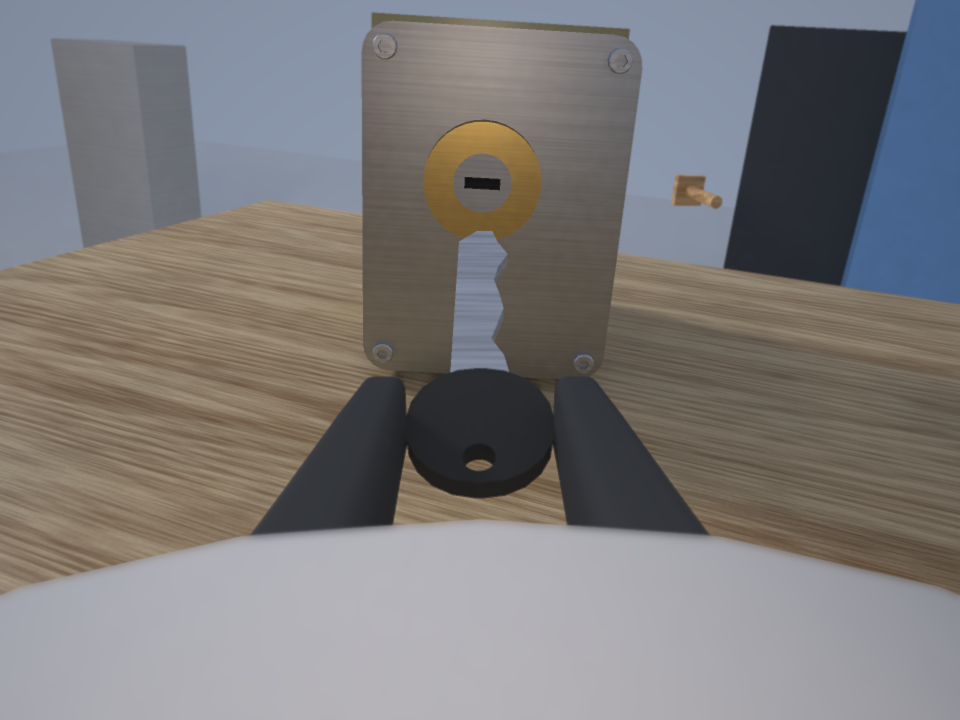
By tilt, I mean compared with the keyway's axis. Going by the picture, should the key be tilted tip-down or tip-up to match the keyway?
tip-down
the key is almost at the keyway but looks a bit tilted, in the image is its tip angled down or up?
its tip is angled up.
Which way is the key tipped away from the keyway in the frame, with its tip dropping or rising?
rising
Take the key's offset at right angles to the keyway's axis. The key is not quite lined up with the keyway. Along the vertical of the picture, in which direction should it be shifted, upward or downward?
Downward
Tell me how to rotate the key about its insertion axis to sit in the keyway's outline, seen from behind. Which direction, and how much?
Clockwise, 3 degrees
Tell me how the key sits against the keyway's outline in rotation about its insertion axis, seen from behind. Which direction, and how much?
Counterclockwise, 3 degrees
